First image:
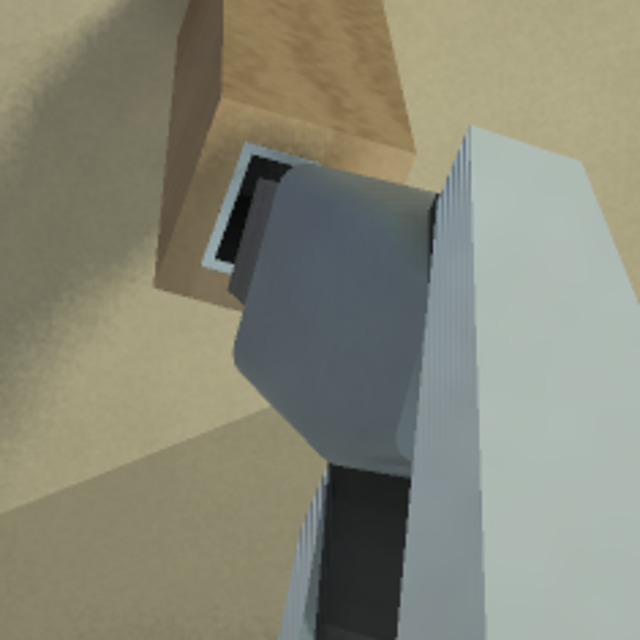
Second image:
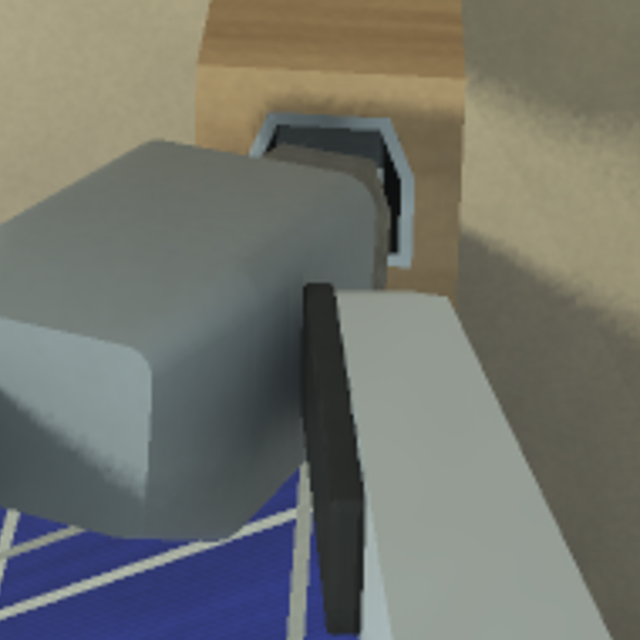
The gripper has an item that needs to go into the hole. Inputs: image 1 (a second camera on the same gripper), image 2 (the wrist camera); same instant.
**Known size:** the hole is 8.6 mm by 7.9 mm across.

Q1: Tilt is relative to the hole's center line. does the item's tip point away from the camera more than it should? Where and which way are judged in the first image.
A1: yes
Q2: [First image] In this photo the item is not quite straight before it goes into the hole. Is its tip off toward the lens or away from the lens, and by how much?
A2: Away from the lens, 13°
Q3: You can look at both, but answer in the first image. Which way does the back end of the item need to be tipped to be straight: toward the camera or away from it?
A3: The back end needs to be tipped away from the camera.
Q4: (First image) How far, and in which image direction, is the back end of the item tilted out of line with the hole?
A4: 16° to the right
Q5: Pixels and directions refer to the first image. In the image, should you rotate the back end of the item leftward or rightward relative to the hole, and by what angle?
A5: Leftward, 16°
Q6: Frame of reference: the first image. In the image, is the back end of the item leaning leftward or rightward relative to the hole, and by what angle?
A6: Rightward, 16°
